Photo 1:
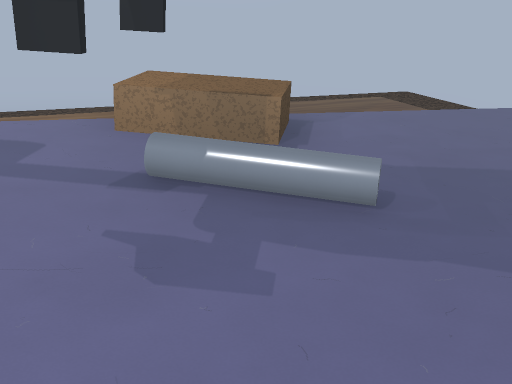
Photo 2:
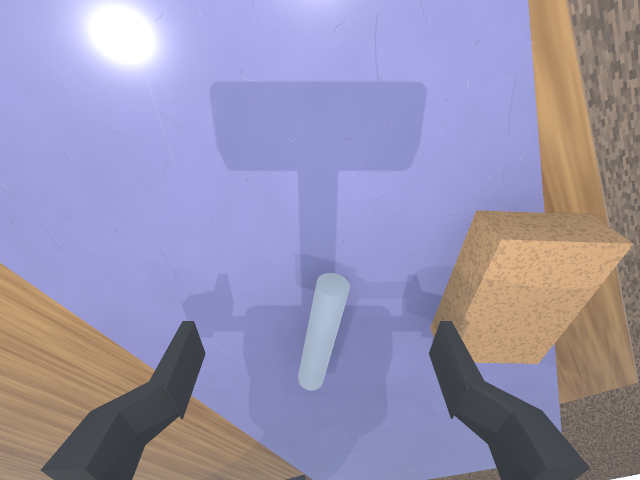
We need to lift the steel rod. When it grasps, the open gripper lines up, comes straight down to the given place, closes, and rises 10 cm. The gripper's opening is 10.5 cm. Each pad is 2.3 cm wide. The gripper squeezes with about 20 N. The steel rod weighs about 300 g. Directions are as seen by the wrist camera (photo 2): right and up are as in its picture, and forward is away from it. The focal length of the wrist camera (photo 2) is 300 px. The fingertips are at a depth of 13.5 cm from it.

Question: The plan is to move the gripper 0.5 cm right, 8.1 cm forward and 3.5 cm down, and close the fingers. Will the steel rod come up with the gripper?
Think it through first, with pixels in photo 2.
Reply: Open fingertips: (252, 349) and (398, 349)
Their height above the table: 1.8 cm
Way in: clear.
The fingers overlap it by 0.3 cm from their tips.
They meet a corner or a slope.
That's too steep for friction to hold.
Answer: No.
